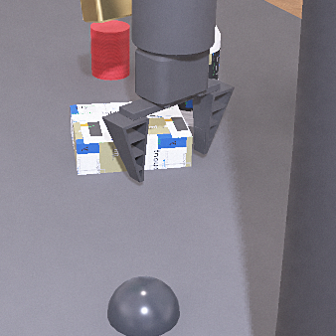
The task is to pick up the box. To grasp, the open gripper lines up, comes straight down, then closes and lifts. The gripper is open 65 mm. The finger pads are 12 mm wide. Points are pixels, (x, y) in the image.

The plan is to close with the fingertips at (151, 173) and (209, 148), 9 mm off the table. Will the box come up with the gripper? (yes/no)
no
